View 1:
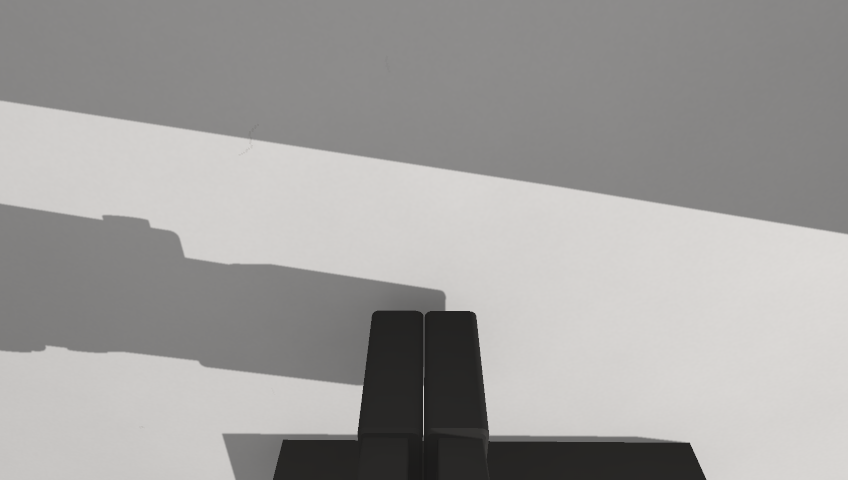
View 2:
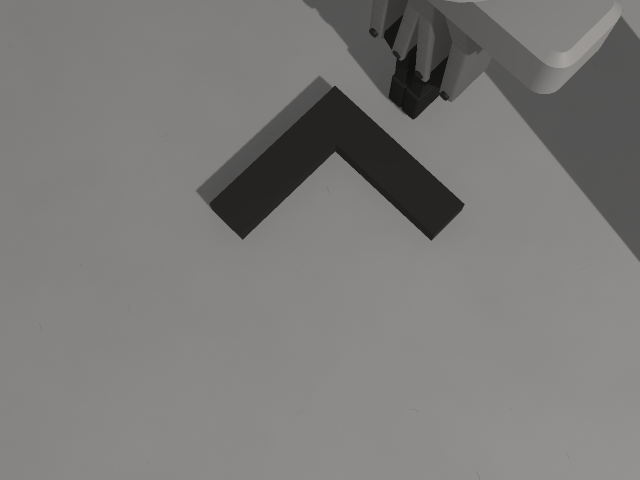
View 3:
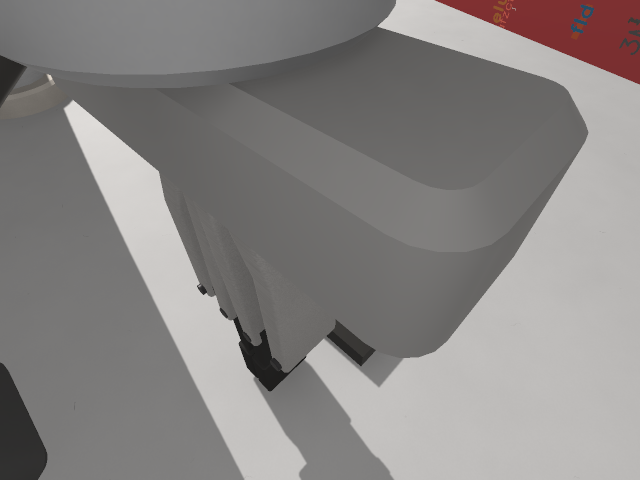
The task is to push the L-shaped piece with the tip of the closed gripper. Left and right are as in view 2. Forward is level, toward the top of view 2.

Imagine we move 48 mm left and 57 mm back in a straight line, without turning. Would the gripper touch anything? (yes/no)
yes
